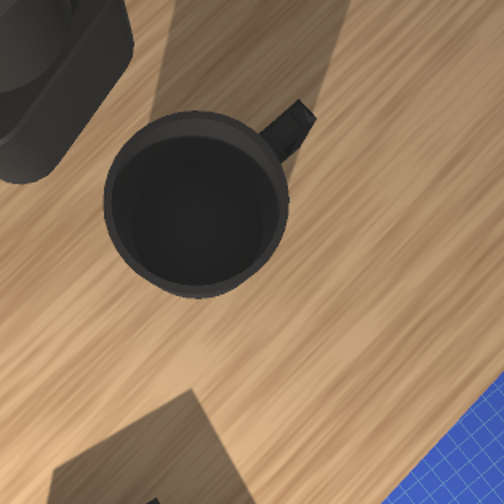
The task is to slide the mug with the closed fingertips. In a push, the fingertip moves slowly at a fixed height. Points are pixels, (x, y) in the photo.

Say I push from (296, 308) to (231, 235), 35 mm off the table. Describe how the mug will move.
It slides along with almost no turn.
